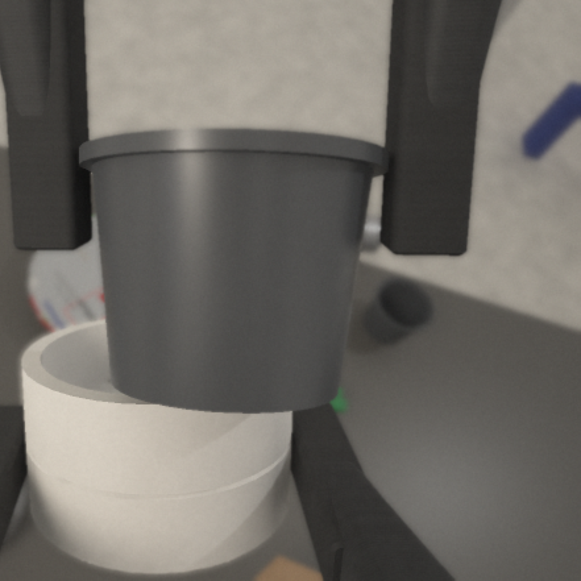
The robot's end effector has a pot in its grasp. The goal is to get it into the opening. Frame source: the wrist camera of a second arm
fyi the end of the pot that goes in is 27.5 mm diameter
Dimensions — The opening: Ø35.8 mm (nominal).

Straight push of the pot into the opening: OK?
Not yet. Tilt the pot's rear end 2 degrees left and 9 degrees towards the camera, pivoting on its leading end. Move the pot 8.9 mm left and 19.4 mm away from the camera. Then push it straight in.
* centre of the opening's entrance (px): [157, 349]
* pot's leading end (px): [222, 382]
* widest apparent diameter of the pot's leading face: 226 px
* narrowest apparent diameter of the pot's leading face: 51 px
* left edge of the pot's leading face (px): [111, 378]
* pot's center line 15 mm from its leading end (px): [226, 260]
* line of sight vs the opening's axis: 71 degrees
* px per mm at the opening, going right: 6.4
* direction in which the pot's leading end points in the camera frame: [-0.03, 1.00, 0.04]
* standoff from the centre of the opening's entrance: 2.3 mm
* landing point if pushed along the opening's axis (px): [222, 400]
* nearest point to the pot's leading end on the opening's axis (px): [157, 335]
